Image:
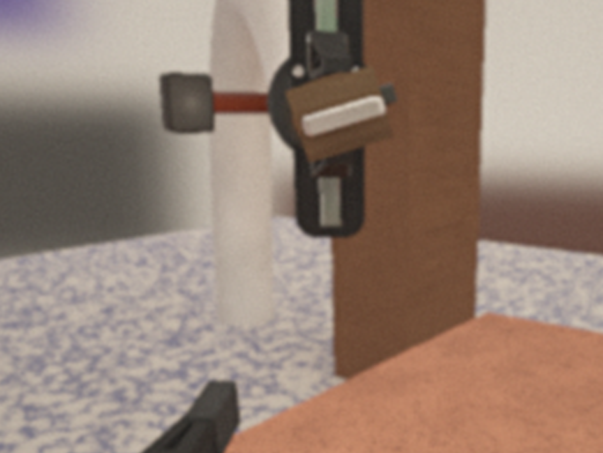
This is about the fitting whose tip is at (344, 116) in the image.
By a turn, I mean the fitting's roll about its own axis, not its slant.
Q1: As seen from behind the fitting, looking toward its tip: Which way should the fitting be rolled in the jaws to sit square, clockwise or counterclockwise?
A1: Counterclockwise
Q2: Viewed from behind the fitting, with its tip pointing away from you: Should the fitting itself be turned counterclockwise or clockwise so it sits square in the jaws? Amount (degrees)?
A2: 17° counterclockwise
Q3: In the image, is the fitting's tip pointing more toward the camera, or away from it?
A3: Toward
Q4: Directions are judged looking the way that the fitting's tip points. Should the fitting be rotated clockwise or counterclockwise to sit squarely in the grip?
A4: Counterclockwise
